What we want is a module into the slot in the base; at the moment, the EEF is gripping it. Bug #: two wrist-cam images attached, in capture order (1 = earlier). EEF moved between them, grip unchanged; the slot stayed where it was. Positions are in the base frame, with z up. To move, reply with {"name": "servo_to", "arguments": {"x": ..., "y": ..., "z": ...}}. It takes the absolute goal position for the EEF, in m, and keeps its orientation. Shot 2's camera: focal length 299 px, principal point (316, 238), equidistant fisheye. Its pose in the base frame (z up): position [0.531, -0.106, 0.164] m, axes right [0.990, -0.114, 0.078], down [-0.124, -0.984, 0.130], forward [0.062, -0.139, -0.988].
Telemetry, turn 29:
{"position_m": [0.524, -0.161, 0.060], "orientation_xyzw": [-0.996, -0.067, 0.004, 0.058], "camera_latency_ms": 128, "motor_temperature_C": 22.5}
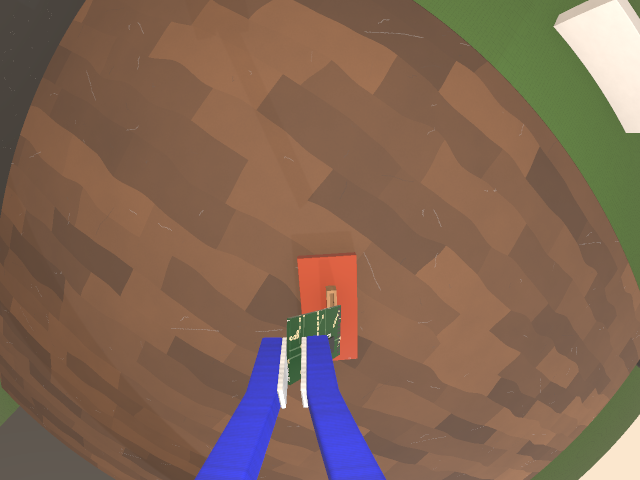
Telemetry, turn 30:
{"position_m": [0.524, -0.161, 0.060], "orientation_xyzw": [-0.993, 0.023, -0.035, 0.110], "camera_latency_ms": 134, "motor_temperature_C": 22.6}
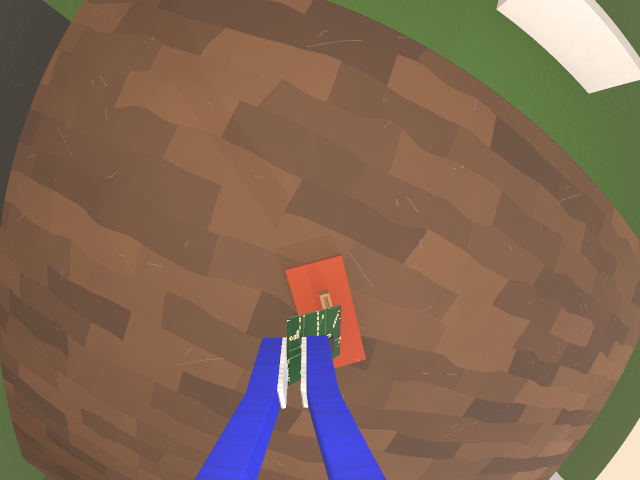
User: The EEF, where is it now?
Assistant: [0.524, -0.161, 0.060]
